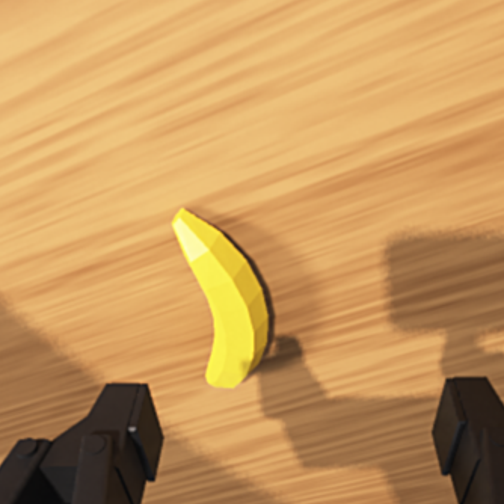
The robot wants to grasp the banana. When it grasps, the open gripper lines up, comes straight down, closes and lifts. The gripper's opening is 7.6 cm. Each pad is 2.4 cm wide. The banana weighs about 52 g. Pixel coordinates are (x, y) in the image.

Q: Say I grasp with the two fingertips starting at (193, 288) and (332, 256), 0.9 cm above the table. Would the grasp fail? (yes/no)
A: no
